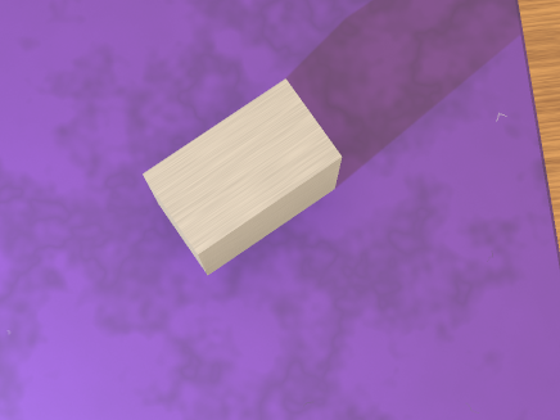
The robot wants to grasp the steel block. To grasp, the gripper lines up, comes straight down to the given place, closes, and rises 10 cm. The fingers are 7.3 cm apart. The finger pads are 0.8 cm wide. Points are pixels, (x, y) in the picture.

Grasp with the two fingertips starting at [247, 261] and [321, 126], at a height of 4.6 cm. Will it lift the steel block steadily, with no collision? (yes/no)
no
